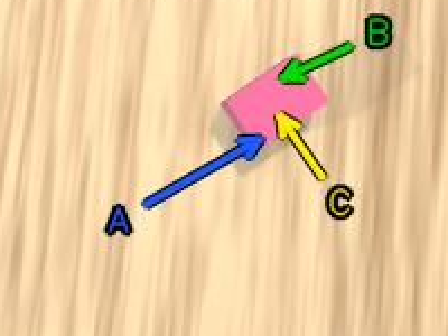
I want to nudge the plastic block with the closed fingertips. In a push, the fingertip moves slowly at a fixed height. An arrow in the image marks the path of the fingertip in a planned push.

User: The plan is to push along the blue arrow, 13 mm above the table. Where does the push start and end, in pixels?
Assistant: From (146, 204) to (259, 139)

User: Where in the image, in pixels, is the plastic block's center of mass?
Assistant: (272, 102)

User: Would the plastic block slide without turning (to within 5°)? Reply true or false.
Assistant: false
